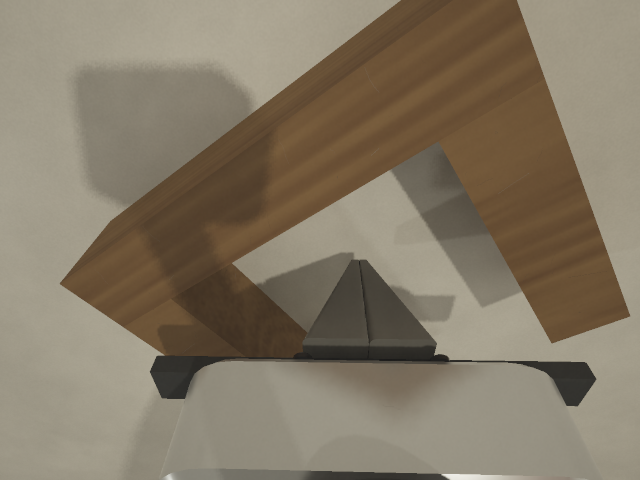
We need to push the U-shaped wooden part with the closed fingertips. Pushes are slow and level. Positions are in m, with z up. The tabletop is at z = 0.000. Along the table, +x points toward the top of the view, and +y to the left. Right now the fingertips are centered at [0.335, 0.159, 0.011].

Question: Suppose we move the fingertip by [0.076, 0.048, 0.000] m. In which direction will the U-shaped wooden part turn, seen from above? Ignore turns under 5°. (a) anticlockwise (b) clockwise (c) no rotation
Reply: c

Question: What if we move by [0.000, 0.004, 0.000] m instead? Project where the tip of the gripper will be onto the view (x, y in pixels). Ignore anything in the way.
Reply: [346, 266]

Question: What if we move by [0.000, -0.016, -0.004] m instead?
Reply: [401, 261]

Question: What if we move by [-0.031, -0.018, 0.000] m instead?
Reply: [397, 323]

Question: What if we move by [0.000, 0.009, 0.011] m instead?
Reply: [333, 288]
